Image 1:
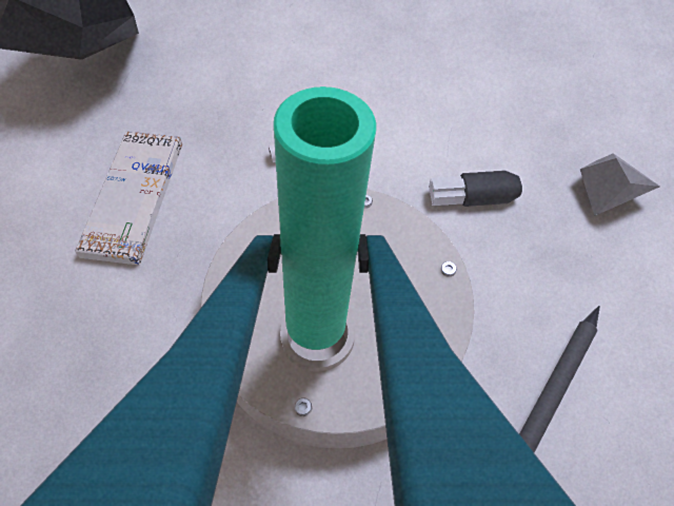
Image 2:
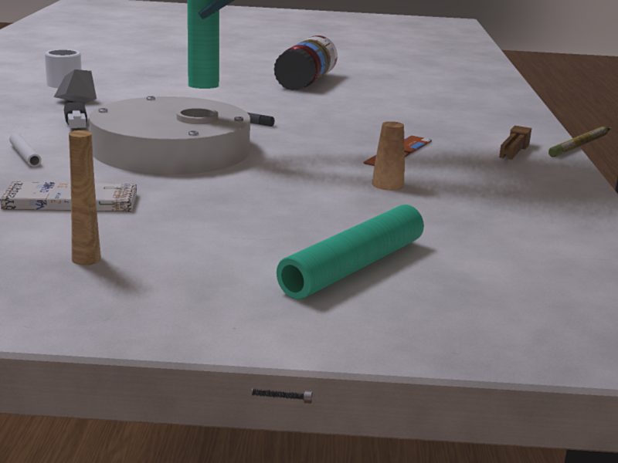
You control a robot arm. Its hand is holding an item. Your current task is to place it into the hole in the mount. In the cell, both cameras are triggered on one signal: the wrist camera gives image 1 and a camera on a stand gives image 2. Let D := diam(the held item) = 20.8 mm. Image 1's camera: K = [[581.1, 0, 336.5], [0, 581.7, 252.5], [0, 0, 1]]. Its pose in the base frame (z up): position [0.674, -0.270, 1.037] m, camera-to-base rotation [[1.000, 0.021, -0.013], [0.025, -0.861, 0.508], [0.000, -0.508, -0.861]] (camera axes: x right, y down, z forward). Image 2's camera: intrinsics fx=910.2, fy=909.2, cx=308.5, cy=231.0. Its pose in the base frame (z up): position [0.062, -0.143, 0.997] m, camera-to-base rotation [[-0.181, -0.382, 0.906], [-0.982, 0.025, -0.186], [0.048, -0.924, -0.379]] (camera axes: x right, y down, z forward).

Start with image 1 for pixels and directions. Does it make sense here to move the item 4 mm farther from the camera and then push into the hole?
Not yet. Tilt the item's tail end 3° left, pivoting on its lower end. Then make that move, and guide it straight in.
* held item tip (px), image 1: (315, 321)
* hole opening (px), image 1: (317, 331)
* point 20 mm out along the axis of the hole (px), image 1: (316, 309)
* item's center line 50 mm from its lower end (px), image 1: (319, 246)
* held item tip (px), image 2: (203, 85)
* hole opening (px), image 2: (197, 112)
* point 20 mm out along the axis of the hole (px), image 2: (197, 83)
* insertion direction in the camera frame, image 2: [-0.05, 0.92, 0.38]
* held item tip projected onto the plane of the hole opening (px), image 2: (203, 112)
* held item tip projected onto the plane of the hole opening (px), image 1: (317, 341)
